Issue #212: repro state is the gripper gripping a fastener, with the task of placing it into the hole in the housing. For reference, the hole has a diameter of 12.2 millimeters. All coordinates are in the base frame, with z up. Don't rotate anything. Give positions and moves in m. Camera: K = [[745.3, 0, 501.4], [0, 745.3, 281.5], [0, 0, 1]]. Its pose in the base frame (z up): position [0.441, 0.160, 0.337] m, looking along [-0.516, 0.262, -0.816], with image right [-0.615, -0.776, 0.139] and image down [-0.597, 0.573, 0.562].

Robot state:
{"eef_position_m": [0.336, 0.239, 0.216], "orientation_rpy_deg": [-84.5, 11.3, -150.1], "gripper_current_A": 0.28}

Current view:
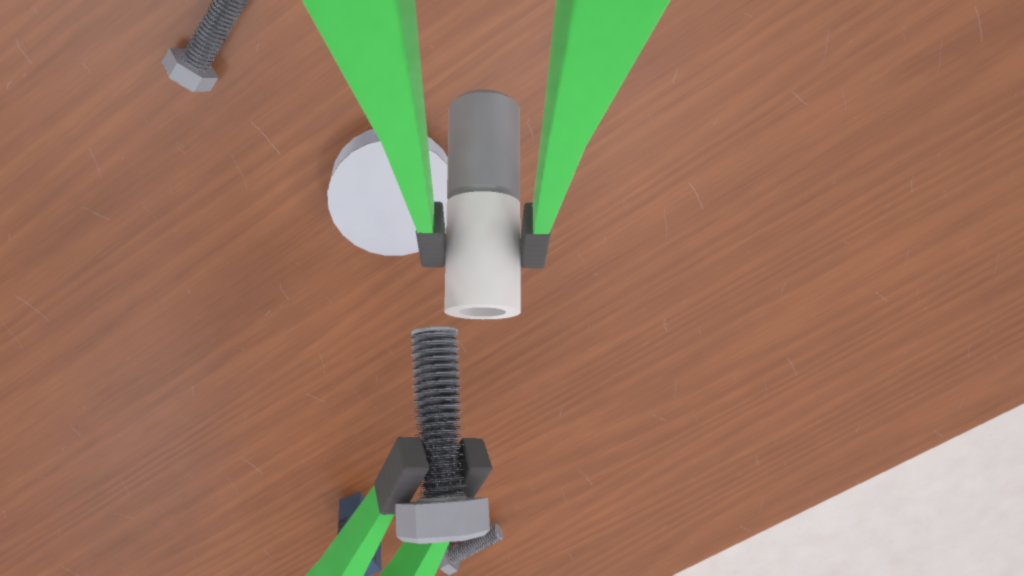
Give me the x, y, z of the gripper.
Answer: [0.336, 0.239, 0.216]
